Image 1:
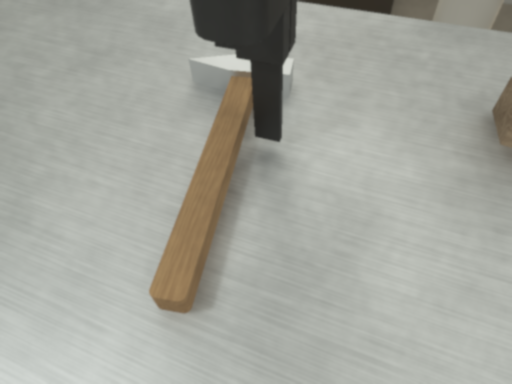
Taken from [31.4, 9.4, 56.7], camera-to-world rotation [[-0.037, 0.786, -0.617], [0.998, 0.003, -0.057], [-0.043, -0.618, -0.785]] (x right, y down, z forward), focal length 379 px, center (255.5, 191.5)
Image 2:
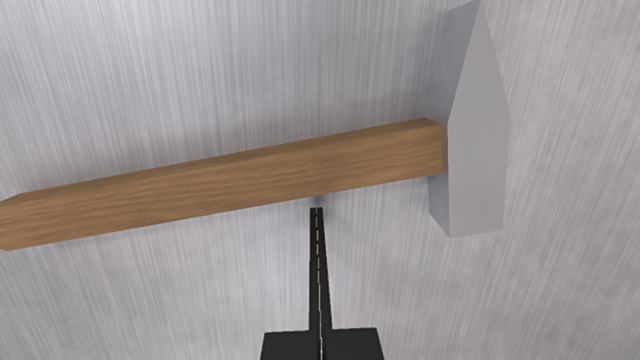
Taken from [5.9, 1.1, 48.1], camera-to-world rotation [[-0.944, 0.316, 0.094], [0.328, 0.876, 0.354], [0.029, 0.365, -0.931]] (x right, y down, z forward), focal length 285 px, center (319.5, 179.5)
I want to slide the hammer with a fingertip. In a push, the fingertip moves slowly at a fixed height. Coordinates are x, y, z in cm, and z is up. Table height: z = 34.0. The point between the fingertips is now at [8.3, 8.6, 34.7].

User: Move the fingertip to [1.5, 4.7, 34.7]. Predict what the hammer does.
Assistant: It slides, and turns clockwise by about 50° (seen from above).
